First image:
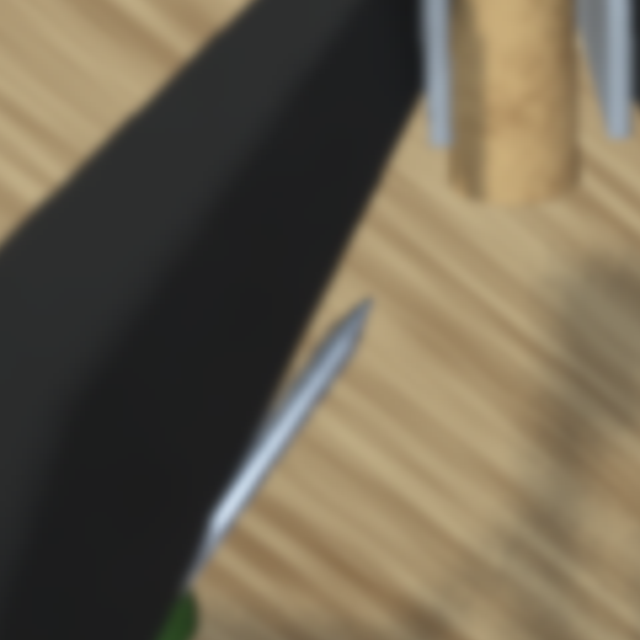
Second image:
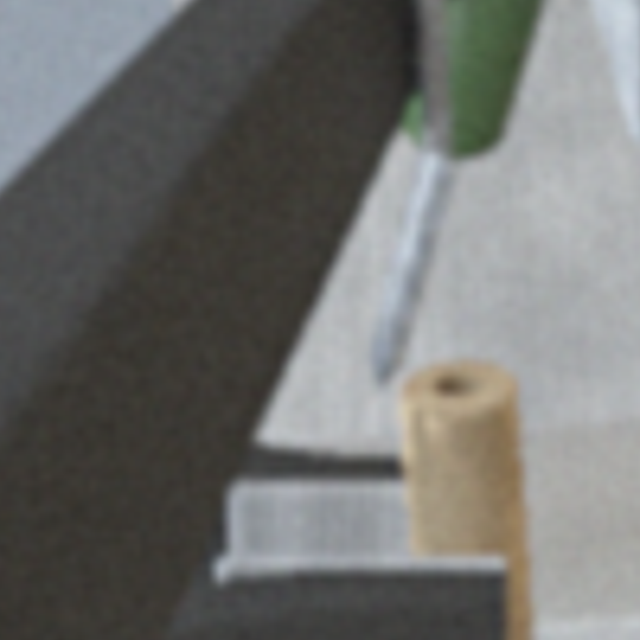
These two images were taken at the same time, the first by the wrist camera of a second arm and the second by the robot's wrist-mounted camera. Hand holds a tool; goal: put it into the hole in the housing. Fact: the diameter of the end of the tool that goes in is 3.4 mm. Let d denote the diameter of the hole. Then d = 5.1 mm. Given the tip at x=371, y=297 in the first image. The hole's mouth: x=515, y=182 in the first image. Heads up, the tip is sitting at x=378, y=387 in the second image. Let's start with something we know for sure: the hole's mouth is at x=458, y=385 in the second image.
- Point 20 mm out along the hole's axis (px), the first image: x=522, y=391
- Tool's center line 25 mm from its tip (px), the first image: x=234, y=492
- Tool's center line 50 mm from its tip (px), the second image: x=473, y=36
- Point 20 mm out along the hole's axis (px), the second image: x=444, y=191
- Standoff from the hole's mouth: 6.8 mm
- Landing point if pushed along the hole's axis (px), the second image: x=383, y=456
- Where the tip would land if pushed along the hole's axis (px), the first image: x=367, y=222
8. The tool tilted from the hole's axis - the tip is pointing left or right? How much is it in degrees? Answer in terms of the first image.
Right, 32 degrees
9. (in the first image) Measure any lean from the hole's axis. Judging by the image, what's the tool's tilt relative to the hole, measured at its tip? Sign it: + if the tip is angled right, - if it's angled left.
32°
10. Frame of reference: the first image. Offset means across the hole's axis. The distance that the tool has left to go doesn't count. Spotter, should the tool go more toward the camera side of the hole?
No
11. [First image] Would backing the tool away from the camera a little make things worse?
No
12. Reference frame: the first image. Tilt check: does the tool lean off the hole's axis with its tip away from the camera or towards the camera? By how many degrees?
Towards, 14 degrees
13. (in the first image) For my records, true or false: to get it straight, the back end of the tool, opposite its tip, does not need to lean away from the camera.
True
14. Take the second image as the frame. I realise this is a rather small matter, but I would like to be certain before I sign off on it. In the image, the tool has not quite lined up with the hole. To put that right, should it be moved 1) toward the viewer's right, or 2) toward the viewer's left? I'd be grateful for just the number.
1
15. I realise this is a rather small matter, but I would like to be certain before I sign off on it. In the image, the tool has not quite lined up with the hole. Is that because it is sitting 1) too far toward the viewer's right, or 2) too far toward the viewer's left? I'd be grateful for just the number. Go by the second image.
2
